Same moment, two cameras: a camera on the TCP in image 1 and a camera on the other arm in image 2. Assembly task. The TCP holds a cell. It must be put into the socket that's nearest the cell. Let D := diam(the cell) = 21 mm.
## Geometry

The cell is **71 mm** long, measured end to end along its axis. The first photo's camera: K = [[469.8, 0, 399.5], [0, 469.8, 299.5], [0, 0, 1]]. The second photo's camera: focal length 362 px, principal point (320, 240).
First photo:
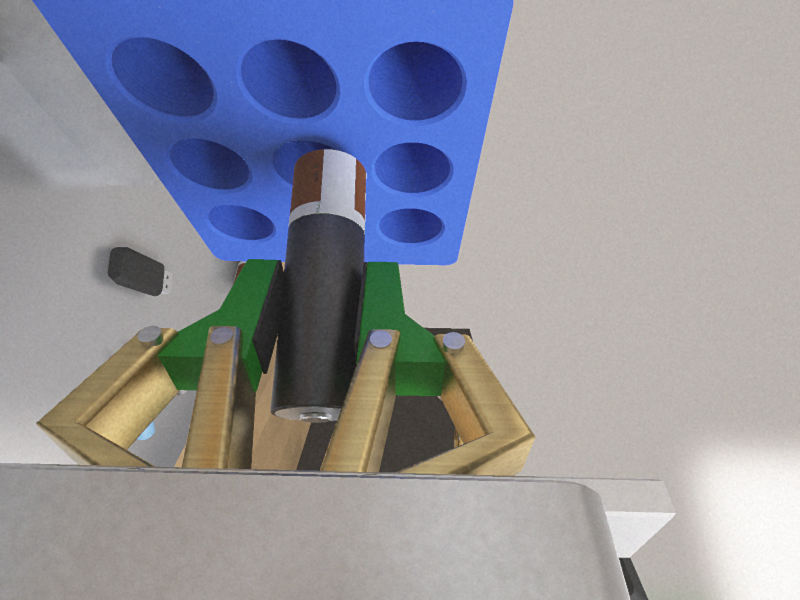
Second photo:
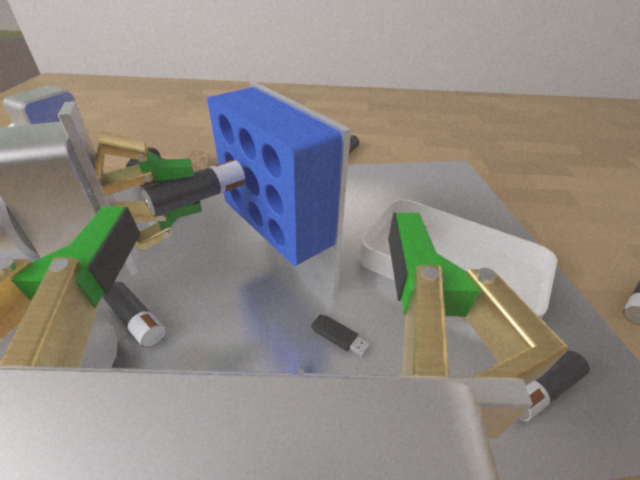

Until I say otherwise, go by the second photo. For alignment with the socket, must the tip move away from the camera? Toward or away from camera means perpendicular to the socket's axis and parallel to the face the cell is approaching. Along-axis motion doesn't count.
No
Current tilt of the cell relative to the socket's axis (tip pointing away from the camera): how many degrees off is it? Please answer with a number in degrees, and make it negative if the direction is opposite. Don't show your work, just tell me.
+2
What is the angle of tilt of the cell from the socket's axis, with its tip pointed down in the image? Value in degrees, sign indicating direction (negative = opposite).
+1
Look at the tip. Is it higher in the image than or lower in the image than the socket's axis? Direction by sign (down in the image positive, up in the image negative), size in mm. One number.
-10.1
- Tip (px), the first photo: (330, 172)
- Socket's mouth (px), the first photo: (310, 170)
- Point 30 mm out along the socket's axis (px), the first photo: (300, 253)
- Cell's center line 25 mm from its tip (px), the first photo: (326, 247)
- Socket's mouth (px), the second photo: (250, 182)
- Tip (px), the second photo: (238, 172)
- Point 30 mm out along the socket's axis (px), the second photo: (216, 194)
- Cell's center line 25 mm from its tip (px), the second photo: (208, 182)
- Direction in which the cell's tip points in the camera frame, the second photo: [0.75, -0.39, 0.53]
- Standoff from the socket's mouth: 6.5 mm
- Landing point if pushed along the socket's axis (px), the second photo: (245, 170)
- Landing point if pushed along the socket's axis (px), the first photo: (332, 155)
